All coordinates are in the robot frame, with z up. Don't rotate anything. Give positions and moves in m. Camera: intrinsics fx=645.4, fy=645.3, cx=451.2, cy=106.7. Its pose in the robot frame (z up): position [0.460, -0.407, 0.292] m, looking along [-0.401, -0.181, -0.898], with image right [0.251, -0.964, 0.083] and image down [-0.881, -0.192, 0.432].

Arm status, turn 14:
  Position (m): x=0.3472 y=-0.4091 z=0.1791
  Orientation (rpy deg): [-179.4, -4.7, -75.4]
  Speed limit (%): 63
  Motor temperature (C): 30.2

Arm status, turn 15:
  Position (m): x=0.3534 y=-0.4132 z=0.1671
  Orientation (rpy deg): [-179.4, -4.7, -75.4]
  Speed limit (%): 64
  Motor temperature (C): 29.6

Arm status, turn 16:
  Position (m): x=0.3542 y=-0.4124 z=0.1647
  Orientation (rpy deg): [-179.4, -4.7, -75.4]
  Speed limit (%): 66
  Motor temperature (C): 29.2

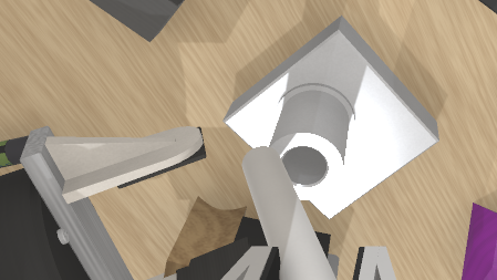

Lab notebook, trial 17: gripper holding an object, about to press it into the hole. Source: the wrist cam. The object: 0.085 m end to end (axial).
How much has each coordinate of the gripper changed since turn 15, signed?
x=0.0008 y=0.0008 z=-0.0024
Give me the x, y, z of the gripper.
x=0.3542 y=-0.4124 z=0.1647
